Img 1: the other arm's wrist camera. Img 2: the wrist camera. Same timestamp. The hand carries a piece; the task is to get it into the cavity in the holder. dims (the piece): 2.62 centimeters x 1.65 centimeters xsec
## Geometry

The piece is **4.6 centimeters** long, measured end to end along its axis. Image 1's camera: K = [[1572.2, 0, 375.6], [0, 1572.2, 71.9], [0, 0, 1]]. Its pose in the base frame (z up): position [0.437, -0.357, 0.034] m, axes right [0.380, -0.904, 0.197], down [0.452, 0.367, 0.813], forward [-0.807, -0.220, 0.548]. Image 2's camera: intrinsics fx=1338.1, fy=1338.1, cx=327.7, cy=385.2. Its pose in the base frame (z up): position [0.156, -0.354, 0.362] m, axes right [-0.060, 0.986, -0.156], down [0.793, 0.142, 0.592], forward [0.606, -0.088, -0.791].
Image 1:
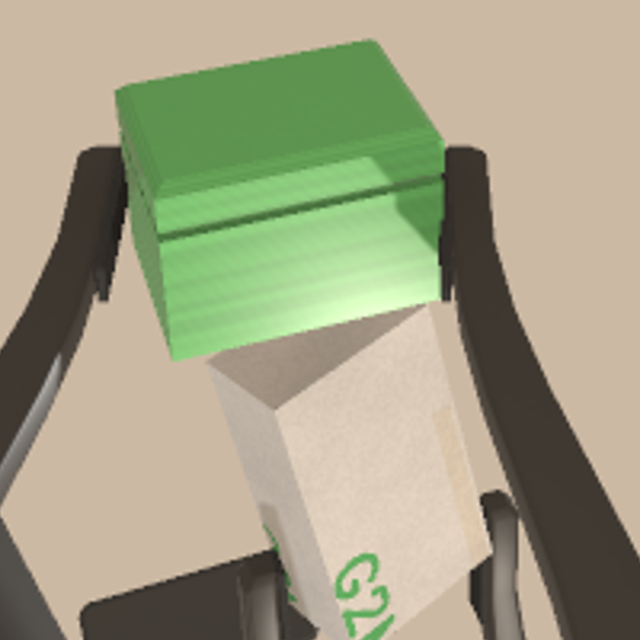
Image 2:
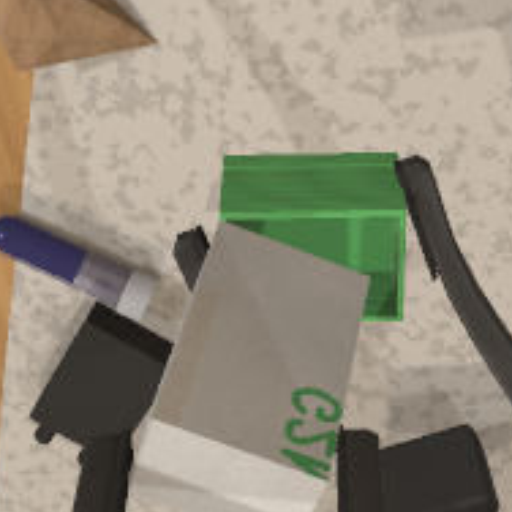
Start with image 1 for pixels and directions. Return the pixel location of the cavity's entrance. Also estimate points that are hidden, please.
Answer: (284, 272)

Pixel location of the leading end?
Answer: (316, 332)

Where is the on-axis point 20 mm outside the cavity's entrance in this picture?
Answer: (291, 392)

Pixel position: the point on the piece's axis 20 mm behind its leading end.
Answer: (350, 444)

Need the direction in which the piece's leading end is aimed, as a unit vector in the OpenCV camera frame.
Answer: [-0.22, -0.86, -0.46]

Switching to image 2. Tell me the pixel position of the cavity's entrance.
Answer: (313, 269)

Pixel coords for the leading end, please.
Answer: (279, 284)

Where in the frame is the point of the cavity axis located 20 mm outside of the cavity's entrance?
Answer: (315, 330)

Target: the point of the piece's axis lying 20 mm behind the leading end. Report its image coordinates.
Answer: (257, 363)

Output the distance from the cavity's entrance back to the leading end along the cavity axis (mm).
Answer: 18

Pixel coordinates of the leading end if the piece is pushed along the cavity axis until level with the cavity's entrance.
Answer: (280, 231)

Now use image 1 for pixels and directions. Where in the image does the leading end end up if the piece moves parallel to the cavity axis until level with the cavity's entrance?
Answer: (311, 226)

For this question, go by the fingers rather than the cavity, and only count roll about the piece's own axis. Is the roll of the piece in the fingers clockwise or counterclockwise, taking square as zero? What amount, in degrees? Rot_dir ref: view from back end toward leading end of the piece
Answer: 20° clockwise

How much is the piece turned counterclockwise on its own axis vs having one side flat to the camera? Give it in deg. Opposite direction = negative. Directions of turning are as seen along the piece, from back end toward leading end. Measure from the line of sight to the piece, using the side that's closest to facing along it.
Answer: -27

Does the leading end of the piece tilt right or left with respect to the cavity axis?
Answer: left

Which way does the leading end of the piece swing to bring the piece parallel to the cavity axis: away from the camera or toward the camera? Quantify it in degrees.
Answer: 5° toward

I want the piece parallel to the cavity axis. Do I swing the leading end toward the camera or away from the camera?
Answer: toward

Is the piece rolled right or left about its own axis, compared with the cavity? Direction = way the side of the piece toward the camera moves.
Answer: right

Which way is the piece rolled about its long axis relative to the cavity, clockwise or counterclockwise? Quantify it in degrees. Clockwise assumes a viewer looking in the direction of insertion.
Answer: 21° clockwise

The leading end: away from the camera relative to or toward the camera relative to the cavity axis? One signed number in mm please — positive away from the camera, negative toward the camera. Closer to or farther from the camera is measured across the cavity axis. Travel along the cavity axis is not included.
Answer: 9

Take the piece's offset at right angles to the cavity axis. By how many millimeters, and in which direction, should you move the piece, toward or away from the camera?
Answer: 9 mm toward the camera

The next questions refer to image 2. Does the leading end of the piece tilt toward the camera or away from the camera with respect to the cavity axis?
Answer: toward

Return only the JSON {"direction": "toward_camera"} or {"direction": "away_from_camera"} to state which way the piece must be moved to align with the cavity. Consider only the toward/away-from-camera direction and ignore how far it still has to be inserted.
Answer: {"direction": "away_from_camera"}

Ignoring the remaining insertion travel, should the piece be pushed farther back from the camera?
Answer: Yes.
